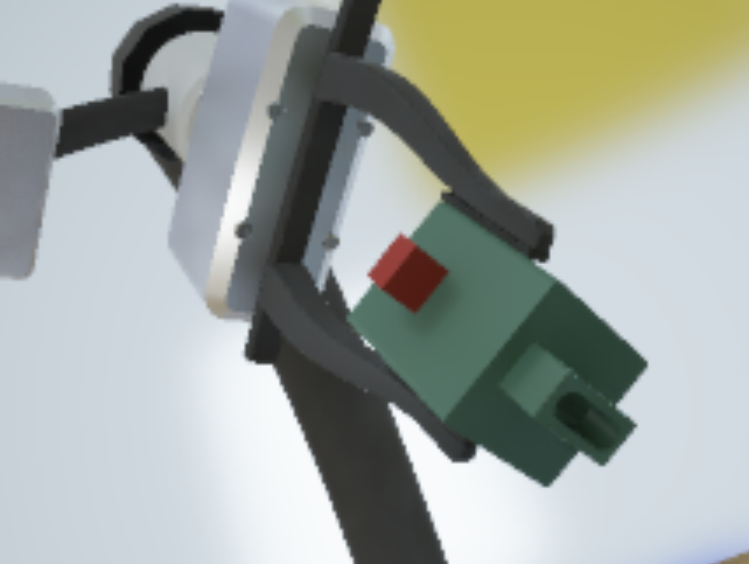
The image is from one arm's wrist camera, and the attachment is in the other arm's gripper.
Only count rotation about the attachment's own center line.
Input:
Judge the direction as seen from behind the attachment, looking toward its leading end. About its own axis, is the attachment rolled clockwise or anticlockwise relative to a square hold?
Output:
Anticlockwise

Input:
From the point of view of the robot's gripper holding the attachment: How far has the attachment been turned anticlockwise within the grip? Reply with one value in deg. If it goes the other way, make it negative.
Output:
25

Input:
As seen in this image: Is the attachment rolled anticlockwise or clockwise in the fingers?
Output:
Clockwise

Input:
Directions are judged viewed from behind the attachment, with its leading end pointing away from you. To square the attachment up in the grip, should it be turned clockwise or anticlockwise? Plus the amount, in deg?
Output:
Clockwise, 25°
